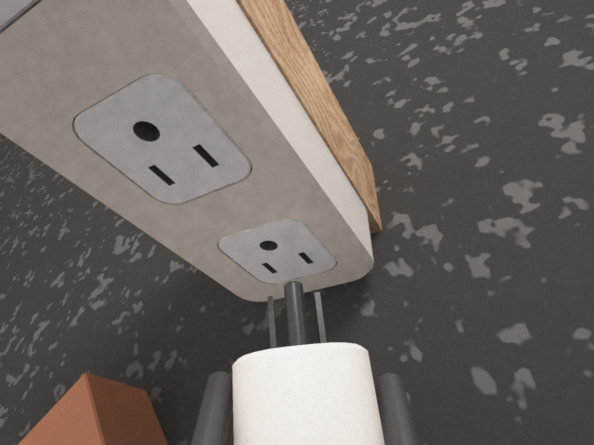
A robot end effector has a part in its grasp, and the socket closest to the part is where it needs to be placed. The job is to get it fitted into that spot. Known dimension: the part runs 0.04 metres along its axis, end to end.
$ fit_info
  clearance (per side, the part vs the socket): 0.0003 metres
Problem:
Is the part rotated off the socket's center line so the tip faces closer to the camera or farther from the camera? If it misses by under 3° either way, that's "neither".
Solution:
closer
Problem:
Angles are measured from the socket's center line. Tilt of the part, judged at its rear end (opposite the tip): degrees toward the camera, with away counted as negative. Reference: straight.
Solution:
-8.7°
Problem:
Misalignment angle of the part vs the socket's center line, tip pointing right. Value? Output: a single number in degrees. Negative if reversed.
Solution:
-6.3
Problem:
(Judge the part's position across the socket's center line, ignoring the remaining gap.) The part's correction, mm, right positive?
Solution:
-4.3 mm
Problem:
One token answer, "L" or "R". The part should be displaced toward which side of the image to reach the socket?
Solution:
L
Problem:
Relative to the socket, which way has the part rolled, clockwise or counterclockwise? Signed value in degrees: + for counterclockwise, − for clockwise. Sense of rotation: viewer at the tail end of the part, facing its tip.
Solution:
-27.3
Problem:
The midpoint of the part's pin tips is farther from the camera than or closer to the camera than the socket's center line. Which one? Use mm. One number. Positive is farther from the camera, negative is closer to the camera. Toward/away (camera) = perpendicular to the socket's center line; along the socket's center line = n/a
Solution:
-4.8
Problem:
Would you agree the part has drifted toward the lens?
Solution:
Yes
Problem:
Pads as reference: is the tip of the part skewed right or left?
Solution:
left
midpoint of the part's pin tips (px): [293, 290]
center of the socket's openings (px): [279, 255]
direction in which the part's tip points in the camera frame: [-0.10, -0.87, 0.48]
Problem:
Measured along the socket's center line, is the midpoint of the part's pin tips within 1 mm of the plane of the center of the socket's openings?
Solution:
no
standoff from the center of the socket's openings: 14.0 mm
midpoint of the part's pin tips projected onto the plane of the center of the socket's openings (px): [293, 246]
